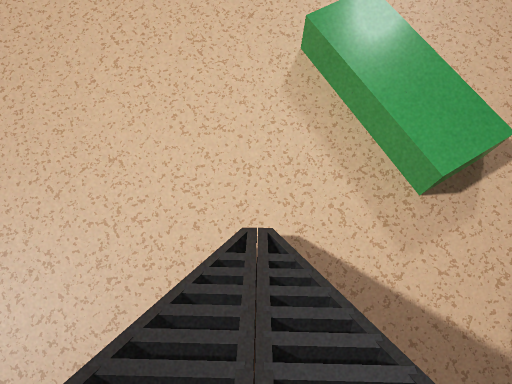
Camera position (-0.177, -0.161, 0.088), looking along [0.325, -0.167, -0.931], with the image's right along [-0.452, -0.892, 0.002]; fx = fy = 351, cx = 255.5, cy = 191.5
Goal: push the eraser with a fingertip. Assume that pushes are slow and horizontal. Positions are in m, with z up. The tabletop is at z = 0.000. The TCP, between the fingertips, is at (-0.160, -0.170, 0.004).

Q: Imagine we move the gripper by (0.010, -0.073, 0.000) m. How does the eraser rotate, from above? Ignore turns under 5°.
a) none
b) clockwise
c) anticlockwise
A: c

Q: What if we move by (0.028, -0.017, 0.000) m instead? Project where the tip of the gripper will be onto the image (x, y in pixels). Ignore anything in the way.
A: (266, 128)
